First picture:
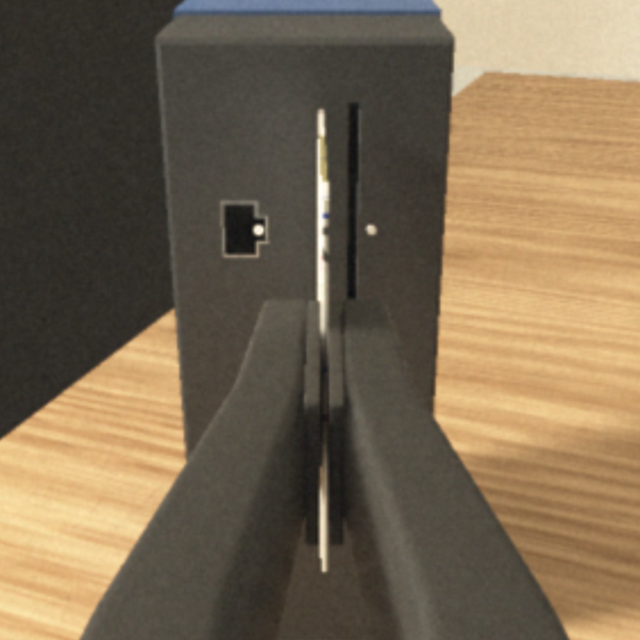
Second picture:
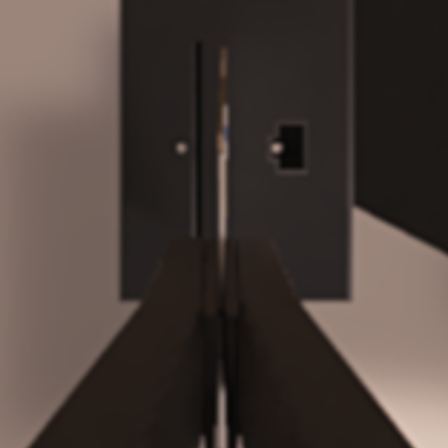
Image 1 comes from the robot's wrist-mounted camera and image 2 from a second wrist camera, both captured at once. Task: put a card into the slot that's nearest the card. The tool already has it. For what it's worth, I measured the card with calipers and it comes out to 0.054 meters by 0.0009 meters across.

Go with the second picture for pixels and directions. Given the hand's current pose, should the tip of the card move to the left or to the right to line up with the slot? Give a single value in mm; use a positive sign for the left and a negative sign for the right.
7
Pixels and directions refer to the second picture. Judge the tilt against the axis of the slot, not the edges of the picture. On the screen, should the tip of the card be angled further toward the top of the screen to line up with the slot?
No
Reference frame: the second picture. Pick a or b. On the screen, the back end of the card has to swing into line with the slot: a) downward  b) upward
b
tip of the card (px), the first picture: (320, 238)
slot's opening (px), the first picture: (352, 229)
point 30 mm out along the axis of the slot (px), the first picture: (356, 280)
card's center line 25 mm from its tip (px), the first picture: (321, 270)
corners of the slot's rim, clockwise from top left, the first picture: (349, 105), (359, 105), (355, 341), (346, 341)
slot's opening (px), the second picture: (197, 147)
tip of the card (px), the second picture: (224, 151)
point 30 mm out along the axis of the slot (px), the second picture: (193, 176)
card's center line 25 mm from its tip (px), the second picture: (223, 186)
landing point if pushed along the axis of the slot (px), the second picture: (224, 147)
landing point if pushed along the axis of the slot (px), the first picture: (321, 230)
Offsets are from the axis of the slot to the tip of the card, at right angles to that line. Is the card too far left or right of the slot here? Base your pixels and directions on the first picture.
left
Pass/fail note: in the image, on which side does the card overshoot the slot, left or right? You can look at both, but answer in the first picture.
Left
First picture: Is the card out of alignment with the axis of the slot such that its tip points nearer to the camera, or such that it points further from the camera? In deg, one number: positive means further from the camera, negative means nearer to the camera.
5
